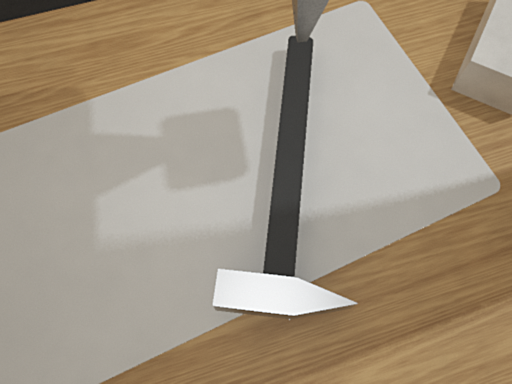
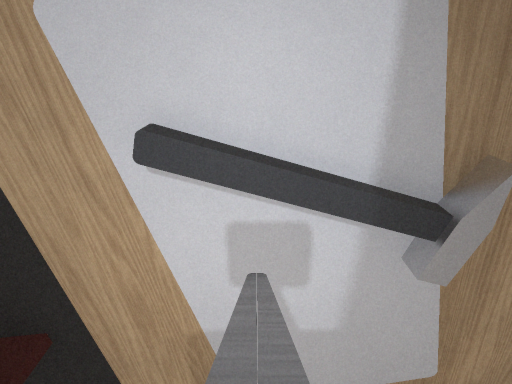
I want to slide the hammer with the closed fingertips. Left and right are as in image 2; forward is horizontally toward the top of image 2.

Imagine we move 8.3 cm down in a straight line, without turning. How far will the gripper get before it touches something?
All the way
